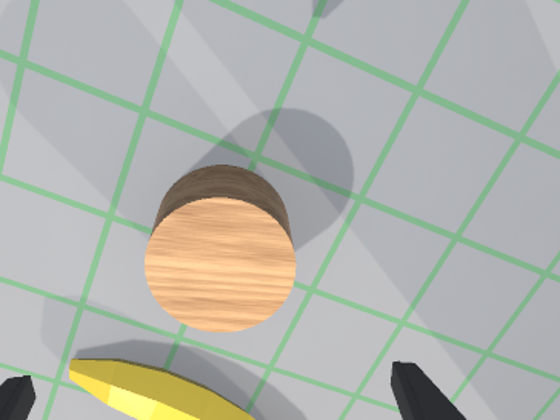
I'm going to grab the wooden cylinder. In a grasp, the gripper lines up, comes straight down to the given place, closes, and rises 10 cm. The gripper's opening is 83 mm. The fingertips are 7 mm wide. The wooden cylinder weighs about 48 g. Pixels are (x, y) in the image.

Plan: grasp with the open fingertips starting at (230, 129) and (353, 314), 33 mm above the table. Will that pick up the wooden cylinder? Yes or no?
No
